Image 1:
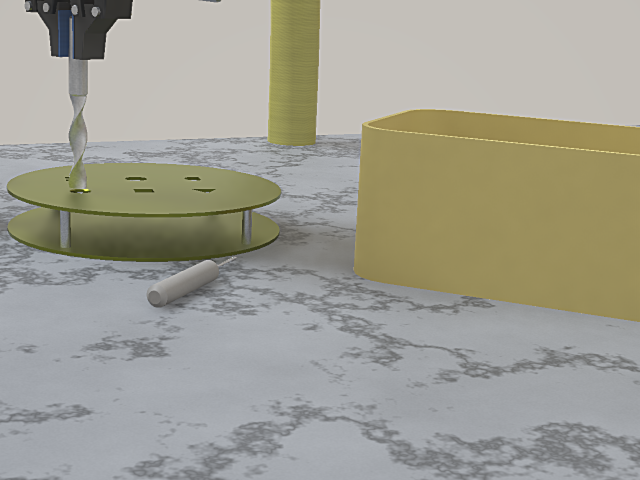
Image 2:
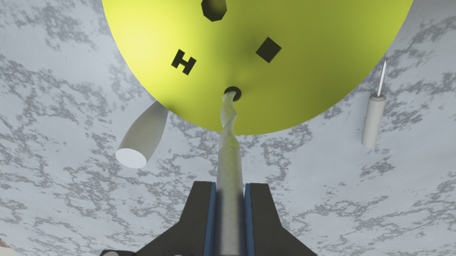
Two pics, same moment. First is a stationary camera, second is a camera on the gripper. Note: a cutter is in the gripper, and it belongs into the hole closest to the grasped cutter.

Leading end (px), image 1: (77, 187)
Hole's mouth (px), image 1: (80, 191)
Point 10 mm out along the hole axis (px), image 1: (80, 172)
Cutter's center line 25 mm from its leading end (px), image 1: (78, 140)
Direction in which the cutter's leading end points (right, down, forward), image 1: [-0.06, 0.96, 0.26]
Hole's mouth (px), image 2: (232, 94)
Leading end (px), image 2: (229, 95)
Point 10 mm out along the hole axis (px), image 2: (232, 102)
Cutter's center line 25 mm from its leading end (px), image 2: (229, 119)
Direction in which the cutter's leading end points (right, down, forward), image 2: [0.02, -0.63, 0.77]
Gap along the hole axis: 1.3 mm
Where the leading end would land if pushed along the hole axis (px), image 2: (229, 94)
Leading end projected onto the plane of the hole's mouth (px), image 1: (77, 190)
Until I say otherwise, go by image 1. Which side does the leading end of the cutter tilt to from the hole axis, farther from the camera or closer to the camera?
Farther
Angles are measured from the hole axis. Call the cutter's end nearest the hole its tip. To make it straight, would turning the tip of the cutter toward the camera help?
Yes
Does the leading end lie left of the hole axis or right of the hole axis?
Left
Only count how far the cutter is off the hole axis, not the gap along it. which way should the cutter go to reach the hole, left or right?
right
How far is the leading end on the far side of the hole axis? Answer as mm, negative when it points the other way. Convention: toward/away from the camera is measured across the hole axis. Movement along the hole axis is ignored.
1.9
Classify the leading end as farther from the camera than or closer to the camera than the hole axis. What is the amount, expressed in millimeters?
1.9 mm farther
